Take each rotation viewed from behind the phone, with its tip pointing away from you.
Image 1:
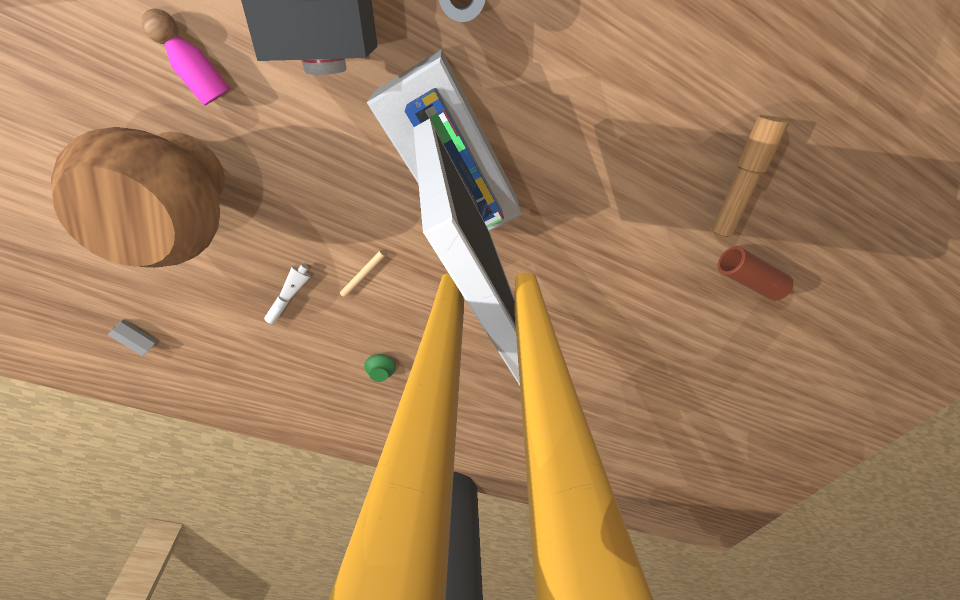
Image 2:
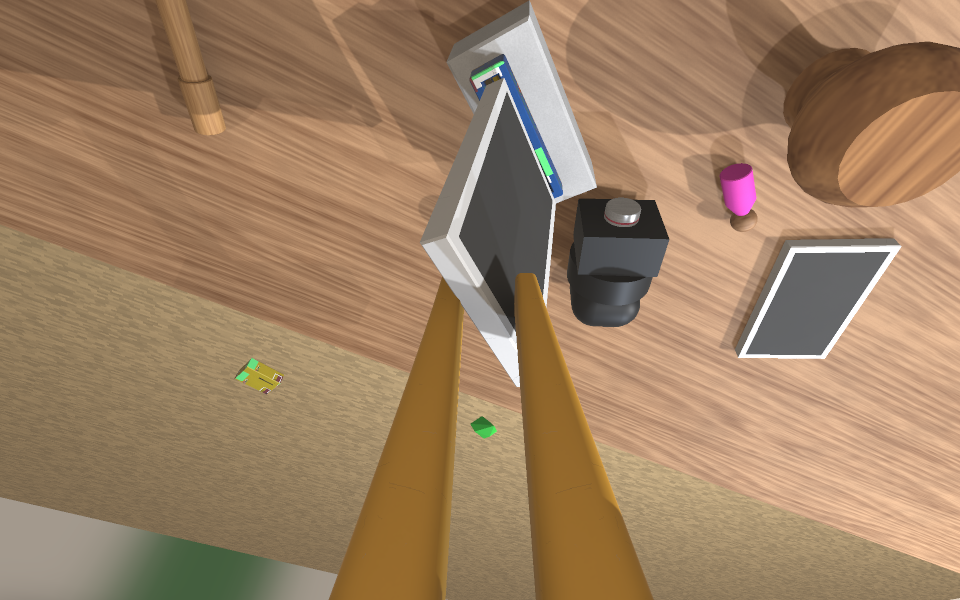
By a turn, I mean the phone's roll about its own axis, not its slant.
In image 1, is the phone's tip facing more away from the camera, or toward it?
away
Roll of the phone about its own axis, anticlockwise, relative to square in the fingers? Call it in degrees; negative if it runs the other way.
25
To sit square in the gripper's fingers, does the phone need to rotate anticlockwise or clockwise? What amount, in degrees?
clockwise, 25 degrees
